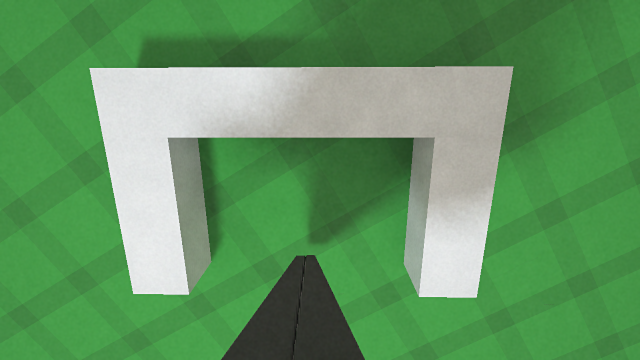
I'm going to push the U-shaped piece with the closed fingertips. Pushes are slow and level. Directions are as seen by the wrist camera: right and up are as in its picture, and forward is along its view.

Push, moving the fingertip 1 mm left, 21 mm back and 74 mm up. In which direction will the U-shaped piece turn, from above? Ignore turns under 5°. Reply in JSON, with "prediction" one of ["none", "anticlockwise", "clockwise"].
{"prediction": "none"}

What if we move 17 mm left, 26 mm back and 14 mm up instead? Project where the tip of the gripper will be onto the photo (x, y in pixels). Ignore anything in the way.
[248, 240]
